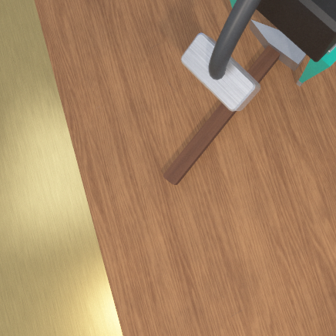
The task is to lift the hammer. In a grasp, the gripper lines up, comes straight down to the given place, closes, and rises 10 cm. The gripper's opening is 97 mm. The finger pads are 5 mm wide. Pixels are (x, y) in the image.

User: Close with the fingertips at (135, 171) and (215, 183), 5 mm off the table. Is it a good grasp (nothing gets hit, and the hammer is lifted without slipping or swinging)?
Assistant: No
